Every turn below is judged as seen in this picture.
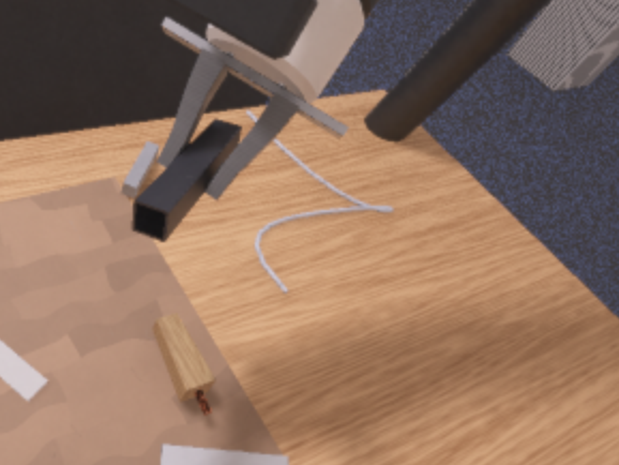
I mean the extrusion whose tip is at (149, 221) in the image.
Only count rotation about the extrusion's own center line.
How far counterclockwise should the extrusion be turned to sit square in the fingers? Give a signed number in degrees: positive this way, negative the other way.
-17
